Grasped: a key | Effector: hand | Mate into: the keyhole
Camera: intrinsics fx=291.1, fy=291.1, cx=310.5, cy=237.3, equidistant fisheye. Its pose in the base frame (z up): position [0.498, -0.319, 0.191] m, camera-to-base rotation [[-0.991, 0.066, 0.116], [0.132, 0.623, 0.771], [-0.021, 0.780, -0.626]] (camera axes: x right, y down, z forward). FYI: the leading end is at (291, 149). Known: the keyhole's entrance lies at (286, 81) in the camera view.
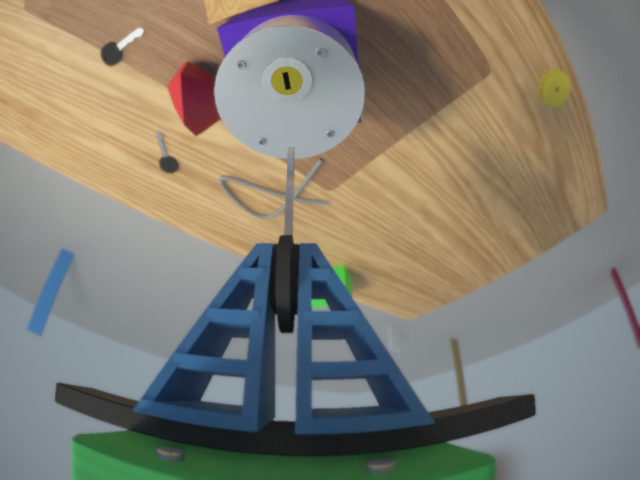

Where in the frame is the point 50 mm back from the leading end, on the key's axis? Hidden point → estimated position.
(286, 300)

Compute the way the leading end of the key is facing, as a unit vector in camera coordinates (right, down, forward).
[-0.01, -0.91, 0.41]

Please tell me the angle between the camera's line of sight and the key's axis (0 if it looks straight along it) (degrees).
48 degrees

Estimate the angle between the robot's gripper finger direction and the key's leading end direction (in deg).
5 degrees

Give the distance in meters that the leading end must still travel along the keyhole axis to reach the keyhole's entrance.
0.0410 m

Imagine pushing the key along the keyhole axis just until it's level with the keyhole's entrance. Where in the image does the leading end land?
(298, 99)

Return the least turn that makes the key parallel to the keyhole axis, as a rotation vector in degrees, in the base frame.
[14, 0, 0]

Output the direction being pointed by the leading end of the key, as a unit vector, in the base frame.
[-0.01, -0.25, -0.97]

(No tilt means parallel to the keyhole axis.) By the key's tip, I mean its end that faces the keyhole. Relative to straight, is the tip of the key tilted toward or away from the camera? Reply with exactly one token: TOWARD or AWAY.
TOWARD

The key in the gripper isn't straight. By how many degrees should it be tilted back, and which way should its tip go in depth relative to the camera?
14°, tip away from the camera

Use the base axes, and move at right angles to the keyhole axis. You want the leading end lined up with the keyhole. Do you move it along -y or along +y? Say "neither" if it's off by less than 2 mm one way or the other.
-y

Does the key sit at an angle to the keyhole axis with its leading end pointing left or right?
left

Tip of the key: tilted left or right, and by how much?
Left by 4°

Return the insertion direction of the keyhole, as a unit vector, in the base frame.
[0.00, 0.00, -1.00]

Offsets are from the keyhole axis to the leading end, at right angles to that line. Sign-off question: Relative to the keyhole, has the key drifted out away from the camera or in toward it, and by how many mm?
Out away from the camera, 8.0 mm

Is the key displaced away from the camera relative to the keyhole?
Yes

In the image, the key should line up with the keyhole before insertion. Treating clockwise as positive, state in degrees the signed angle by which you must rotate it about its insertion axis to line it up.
-8°

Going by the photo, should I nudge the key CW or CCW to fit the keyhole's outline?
Nudge it 8° CCW.

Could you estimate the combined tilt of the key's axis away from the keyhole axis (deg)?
14 degrees
